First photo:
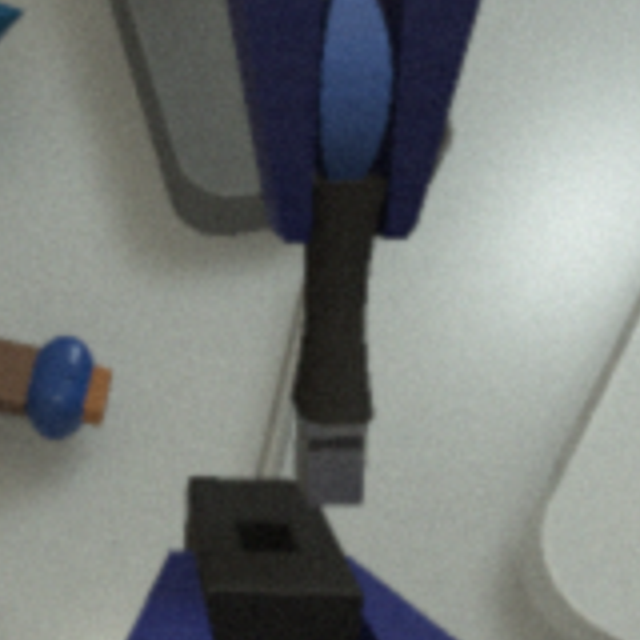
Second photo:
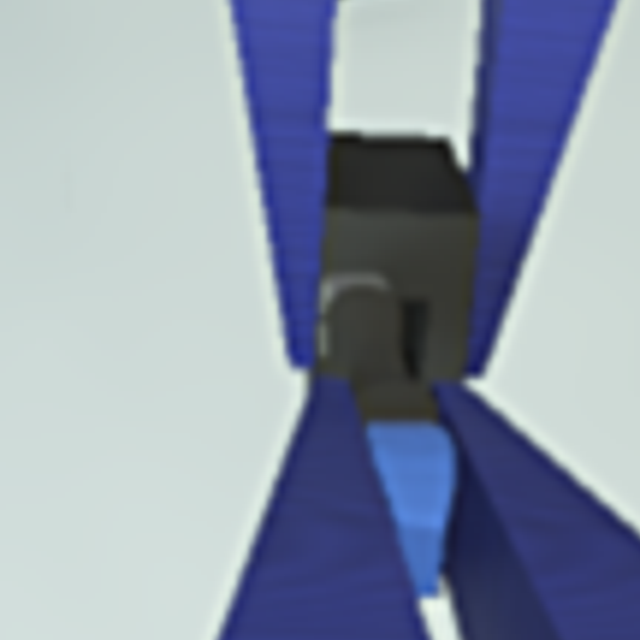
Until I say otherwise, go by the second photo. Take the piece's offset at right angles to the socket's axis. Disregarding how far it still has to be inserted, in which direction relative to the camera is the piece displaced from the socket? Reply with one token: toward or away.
toward

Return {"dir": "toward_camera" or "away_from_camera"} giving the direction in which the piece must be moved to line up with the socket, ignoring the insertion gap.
{"dir": "away_from_camera"}

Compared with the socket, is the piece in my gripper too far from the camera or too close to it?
It's too close to the camera.

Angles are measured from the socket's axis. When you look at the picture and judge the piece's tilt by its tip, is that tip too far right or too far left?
The tip is too far left.

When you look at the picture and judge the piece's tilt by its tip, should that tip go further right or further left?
The tip should go further right.

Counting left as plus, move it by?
-5.7 mm

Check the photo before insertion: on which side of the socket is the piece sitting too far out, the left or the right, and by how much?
The left, 5.7 mm

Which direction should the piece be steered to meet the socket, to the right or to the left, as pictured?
It should be steered to the right.
